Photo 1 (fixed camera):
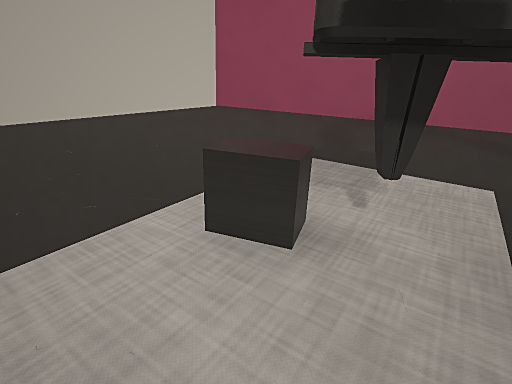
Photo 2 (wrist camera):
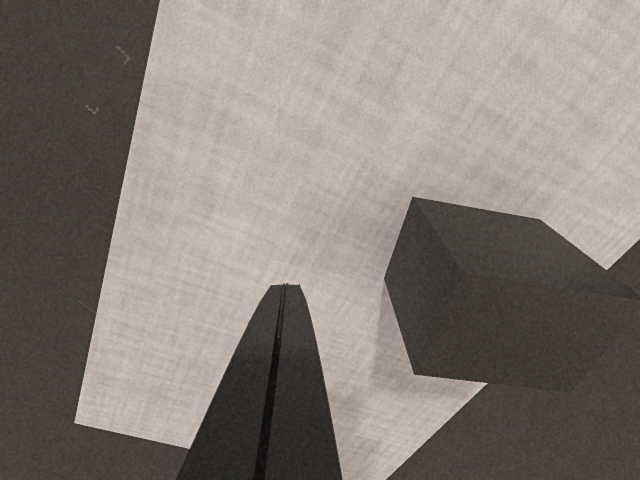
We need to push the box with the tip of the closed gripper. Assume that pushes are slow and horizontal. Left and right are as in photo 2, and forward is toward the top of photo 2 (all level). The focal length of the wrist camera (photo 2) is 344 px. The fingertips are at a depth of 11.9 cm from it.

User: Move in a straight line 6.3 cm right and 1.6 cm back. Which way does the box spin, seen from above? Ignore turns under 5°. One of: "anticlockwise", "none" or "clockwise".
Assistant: anticlockwise

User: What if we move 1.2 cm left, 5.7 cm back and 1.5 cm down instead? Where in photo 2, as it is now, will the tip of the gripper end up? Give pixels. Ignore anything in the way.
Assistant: (269, 374)

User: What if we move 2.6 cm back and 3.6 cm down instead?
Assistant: (294, 291)
